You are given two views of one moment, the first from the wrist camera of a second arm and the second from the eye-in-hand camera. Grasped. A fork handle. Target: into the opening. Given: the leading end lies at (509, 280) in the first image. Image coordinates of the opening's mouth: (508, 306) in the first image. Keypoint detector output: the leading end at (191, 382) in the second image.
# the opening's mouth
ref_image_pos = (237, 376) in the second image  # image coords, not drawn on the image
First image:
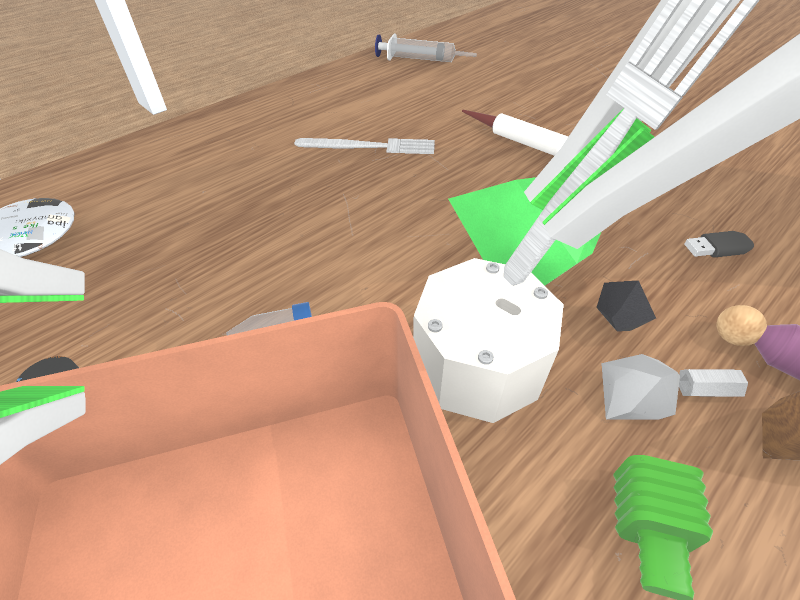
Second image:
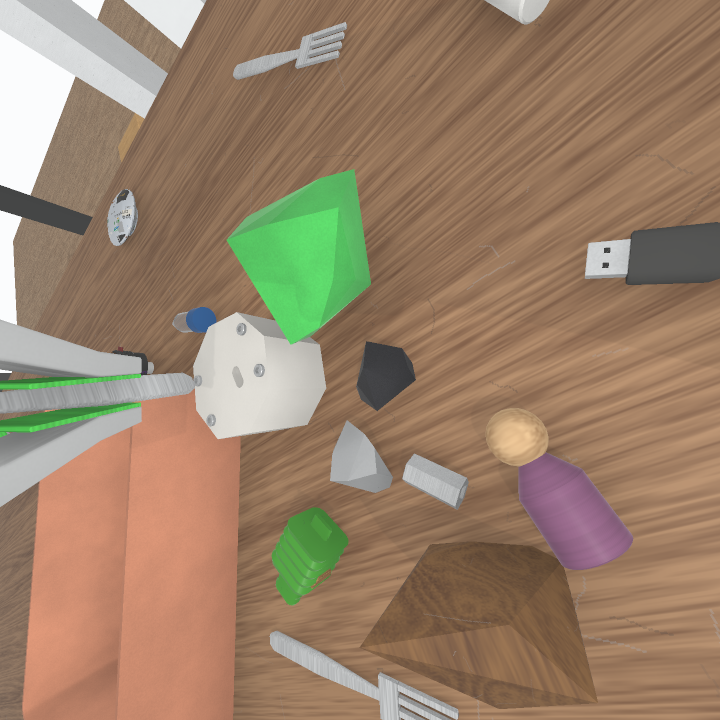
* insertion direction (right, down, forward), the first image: [0.01, 0.67, 0.74]
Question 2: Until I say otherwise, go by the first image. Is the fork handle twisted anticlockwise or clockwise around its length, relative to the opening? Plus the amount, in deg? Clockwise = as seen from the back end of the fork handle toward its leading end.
clockwise, 11°
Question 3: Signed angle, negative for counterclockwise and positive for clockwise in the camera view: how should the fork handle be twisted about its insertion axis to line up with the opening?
-11°
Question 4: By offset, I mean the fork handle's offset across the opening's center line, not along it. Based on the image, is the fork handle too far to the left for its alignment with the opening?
Yes
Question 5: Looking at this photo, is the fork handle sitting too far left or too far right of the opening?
It's sitting too far left.
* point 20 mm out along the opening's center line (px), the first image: (516, 275)
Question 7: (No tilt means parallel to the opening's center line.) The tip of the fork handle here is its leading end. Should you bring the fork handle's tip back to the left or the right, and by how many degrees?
The right, 18°
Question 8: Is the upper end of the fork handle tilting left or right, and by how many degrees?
Right, 18 degrees
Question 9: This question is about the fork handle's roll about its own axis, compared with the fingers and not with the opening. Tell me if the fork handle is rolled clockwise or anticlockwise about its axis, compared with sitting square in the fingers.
anticlockwise
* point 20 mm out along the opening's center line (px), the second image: (200, 375)
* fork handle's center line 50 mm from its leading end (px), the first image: (580, 182)
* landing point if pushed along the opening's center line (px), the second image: (231, 382)
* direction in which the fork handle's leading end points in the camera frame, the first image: [-0.31, 0.63, 0.71]
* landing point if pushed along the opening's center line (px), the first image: (501, 313)
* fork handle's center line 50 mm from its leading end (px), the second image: (70, 395)
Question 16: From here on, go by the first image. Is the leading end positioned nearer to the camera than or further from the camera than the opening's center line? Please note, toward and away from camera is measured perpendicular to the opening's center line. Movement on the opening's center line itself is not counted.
nearer
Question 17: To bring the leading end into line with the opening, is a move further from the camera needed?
yes
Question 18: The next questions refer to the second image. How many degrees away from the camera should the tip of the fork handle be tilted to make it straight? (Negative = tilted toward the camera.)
-18°
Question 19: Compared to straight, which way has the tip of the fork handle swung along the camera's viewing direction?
Away from the camera
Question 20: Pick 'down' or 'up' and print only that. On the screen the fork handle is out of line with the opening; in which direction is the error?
down
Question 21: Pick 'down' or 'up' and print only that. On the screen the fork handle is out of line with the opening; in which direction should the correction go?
up
